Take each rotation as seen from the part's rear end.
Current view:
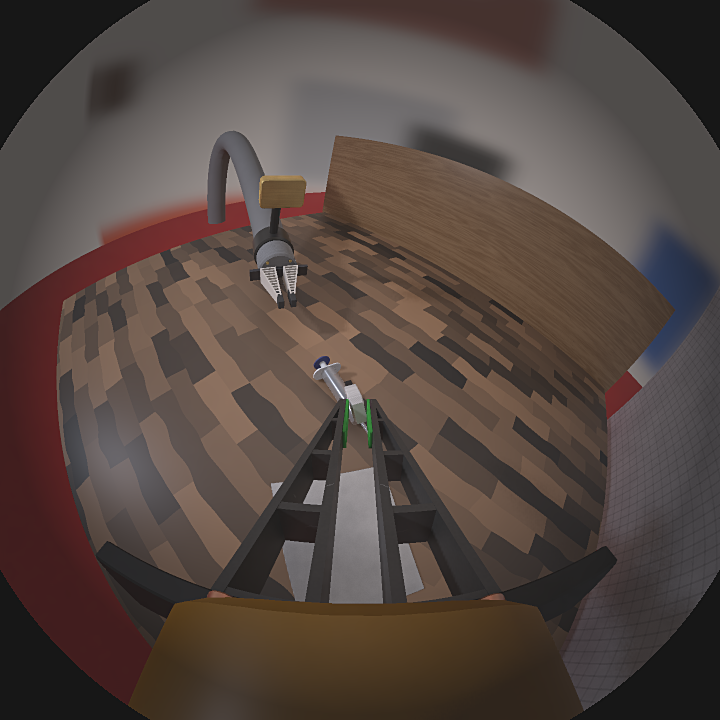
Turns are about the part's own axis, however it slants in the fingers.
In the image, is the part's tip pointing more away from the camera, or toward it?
Away
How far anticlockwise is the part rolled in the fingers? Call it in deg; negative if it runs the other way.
13.9
